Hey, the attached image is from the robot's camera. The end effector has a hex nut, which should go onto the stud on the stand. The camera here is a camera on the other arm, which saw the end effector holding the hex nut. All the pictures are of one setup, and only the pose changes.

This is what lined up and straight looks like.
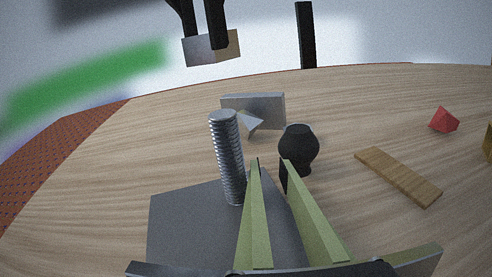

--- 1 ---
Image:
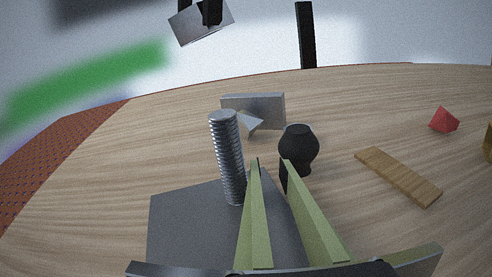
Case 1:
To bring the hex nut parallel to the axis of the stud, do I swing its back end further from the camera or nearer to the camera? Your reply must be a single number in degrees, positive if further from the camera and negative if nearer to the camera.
-3
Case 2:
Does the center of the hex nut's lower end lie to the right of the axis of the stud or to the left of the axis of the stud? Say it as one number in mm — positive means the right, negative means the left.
0
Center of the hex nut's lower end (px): (206, 35)
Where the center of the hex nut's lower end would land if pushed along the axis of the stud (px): (221, 117)
